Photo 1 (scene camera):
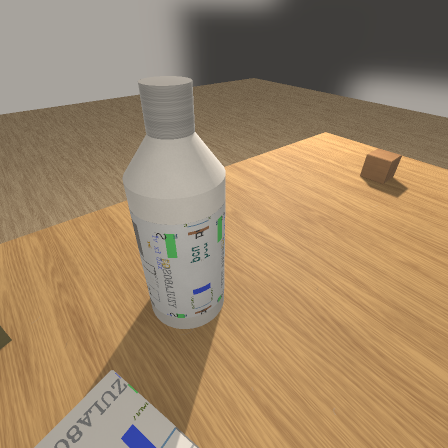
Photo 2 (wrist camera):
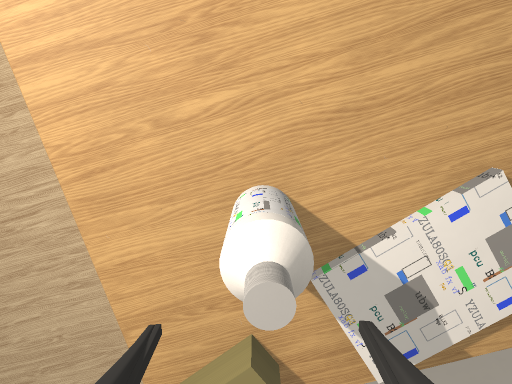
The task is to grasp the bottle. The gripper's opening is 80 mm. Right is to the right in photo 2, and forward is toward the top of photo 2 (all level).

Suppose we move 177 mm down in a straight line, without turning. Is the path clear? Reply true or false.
false
